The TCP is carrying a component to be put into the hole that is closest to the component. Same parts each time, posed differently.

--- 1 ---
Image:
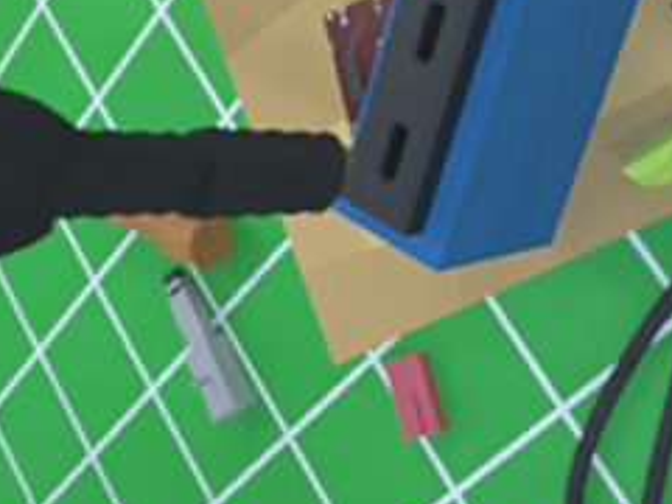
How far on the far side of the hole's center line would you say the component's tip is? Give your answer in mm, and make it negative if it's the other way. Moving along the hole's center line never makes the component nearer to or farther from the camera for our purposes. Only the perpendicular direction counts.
-7.7
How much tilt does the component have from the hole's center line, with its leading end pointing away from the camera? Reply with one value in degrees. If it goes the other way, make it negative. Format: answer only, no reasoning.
0
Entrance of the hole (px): [392, 152]
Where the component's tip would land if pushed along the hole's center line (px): [418, 166]
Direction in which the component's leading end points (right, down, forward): [0.50, -0.01, 0.87]

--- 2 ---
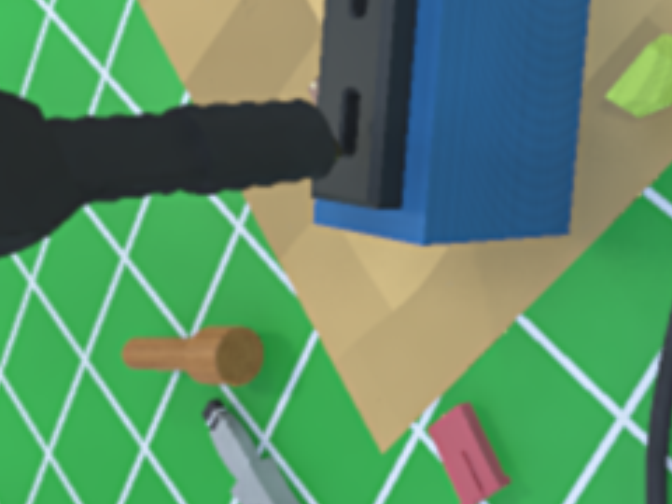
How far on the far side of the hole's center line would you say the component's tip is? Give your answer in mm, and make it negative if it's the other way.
-0.5
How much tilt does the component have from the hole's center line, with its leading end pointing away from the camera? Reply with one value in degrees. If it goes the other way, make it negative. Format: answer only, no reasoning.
+8
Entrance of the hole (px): [349, 122]
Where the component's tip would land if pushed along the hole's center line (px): [350, 138]
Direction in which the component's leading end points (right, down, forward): [0.46, -0.11, 0.88]

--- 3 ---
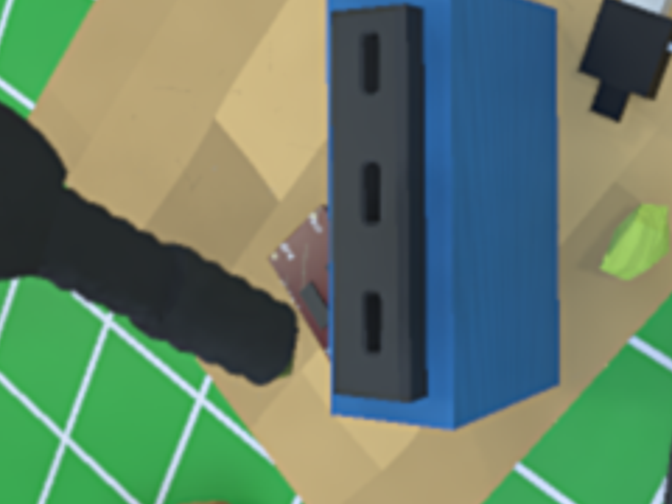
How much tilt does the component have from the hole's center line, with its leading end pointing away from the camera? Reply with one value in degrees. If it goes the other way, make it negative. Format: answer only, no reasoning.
+8
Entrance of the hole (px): [372, 323]
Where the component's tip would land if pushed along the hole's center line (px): [372, 333]
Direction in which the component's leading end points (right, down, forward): [0.38, 0.45, 0.81]

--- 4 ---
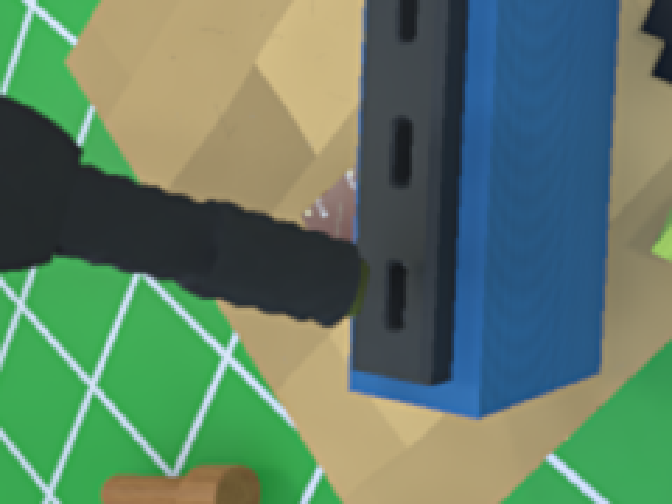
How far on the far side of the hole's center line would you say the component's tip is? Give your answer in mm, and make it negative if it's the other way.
+2.0
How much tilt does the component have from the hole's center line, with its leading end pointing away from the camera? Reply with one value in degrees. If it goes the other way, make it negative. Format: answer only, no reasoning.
-3
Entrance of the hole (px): [394, 296]
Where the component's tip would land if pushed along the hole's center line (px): [386, 286]
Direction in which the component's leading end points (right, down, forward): [0.56, 0.28, 0.78]

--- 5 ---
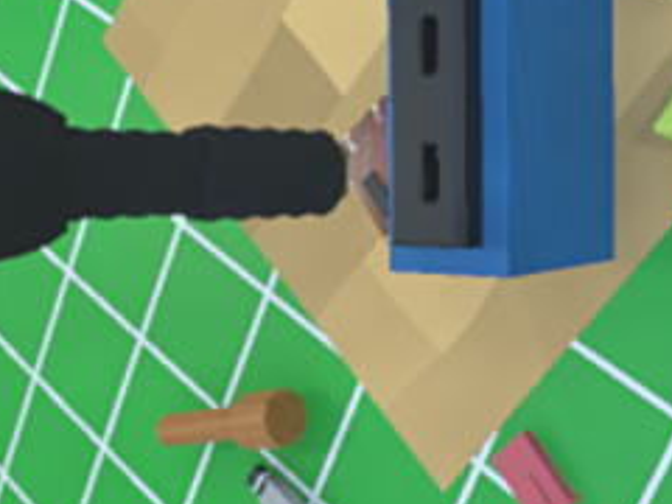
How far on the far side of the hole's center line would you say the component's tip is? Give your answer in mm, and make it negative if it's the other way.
0.0
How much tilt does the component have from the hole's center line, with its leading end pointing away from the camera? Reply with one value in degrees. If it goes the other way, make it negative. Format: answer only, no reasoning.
0
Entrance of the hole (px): [429, 172]
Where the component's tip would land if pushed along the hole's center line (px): [429, 172]
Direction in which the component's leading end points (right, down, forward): [0.50, -0.01, 0.87]

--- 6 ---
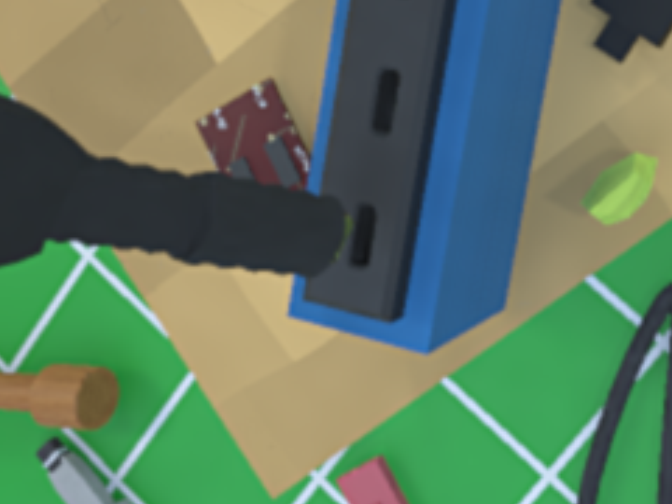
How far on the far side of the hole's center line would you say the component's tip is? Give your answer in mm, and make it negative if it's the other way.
-0.2
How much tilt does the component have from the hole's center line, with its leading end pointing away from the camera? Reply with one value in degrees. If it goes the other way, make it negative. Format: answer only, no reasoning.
-11
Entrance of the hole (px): [362, 236]
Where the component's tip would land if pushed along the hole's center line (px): [362, 234]
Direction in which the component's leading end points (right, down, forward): [0.49, 0.16, 0.86]

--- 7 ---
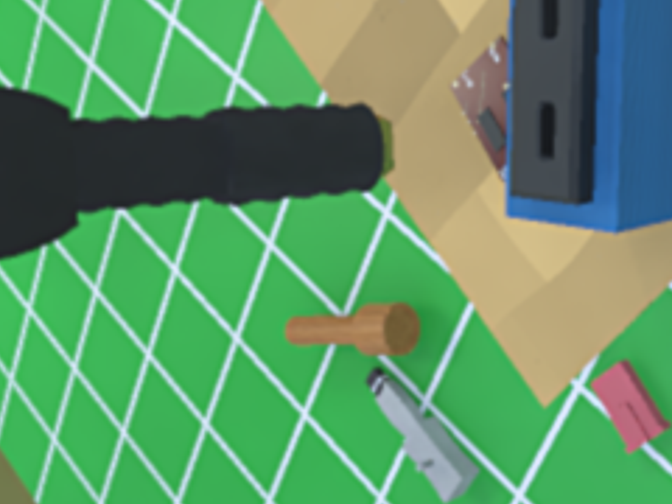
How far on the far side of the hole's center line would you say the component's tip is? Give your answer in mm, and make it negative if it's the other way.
-3.2
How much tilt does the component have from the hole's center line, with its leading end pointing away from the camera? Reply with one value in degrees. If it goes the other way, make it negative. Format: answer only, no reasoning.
-4
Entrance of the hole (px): [546, 131]
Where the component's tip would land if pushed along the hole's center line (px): [556, 132]
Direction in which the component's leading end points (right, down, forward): [0.63, -0.08, 0.77]
